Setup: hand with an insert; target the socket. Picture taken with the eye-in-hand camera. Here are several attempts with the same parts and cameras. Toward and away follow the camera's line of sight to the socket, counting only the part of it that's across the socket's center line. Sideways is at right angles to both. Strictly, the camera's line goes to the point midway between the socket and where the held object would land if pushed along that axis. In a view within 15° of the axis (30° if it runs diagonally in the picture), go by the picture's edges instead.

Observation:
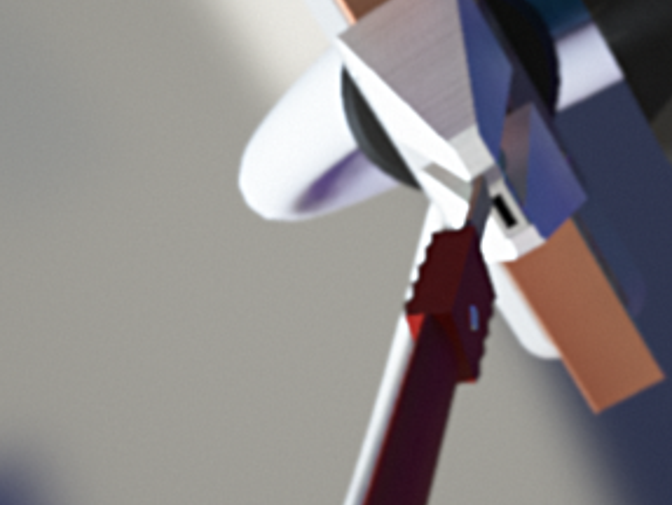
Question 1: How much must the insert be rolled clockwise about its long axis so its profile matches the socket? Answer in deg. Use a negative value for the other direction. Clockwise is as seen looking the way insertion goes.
-16

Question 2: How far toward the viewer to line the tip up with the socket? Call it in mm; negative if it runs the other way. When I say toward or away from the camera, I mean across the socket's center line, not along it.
-7

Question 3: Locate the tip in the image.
(485, 188)

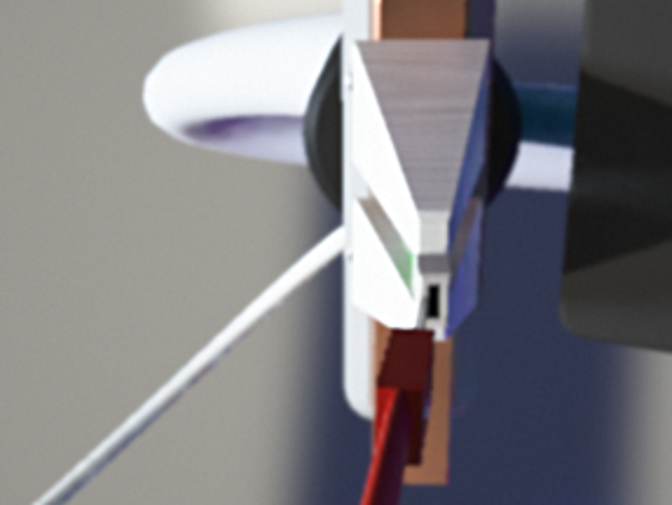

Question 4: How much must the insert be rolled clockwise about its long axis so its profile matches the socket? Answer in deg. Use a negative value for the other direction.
-1

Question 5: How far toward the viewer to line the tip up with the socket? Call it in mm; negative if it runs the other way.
-1

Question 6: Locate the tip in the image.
(423, 310)

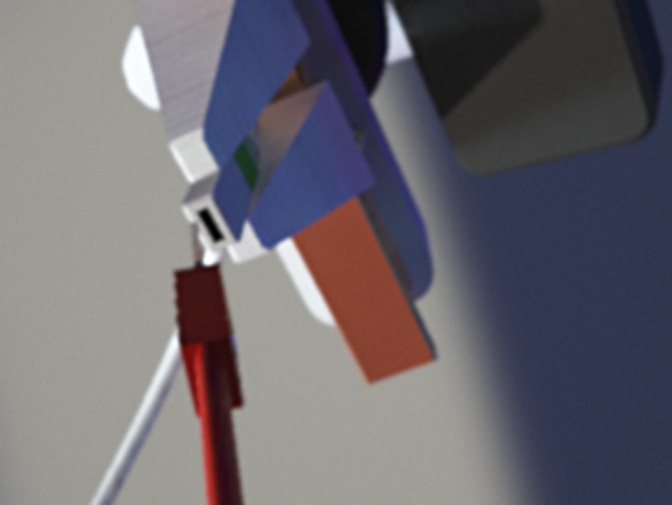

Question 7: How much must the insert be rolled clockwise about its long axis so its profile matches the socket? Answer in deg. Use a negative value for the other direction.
-18

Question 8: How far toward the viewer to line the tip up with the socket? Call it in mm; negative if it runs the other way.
-1

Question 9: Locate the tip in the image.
(196, 235)

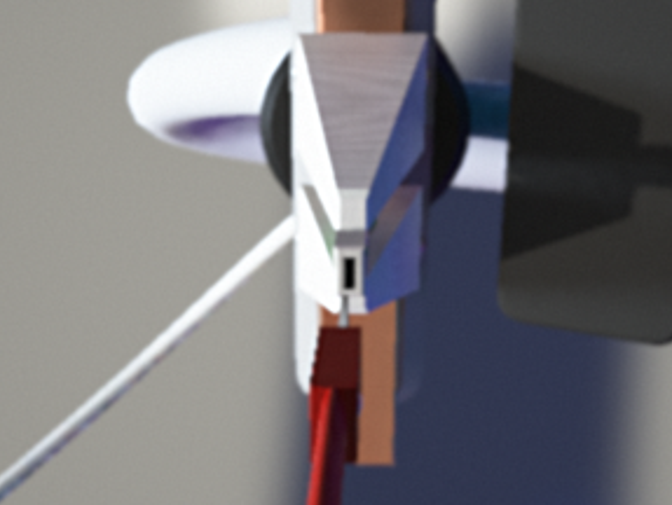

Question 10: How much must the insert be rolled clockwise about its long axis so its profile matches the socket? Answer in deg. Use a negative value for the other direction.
0

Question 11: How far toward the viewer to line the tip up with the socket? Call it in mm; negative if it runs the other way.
0

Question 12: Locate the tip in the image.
(345, 309)

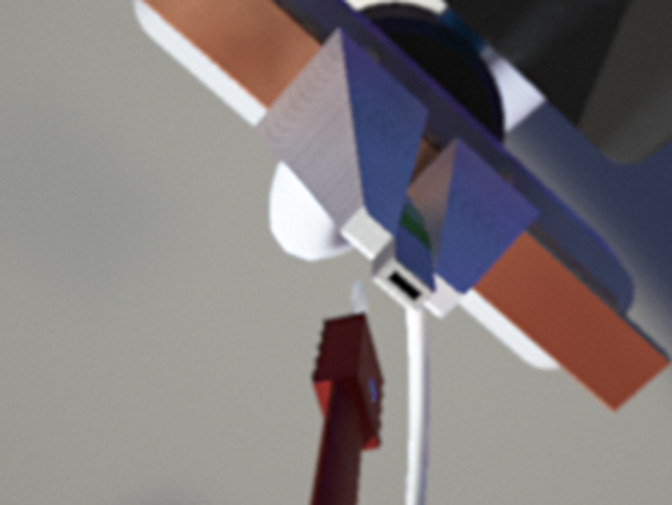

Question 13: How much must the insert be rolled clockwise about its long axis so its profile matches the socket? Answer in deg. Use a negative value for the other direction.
-34

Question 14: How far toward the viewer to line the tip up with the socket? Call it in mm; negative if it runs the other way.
-1

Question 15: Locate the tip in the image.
(361, 295)

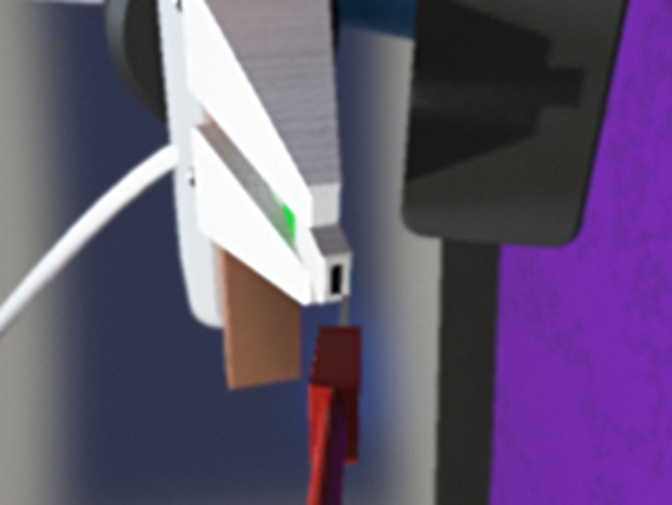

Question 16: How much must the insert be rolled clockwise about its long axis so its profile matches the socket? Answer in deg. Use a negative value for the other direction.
0

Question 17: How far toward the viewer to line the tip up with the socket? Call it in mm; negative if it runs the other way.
-1

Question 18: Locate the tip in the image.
(345, 309)
